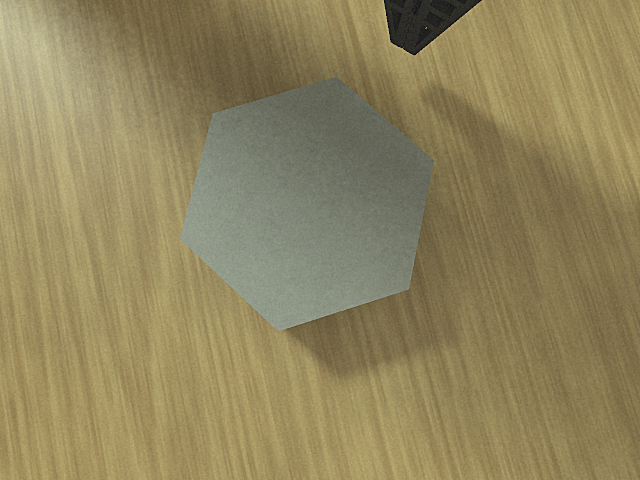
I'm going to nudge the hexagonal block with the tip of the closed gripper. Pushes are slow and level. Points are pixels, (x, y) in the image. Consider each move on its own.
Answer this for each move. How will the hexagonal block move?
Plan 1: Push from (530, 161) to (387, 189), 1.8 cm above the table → It slides along with almost no turn.
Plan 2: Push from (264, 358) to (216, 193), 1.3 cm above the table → It slides, and turns clockwise by about 35° (seen from above).
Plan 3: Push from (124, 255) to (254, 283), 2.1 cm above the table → It slides, and turns counterclockwise by about 15° (seen from above).
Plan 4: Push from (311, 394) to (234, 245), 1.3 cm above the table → It slides, and turns clockwise by about 35° (seen from above).
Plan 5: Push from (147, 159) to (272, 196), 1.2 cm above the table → It slides along with almost no turn.
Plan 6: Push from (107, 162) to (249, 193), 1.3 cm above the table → It slides along with almost no turn.
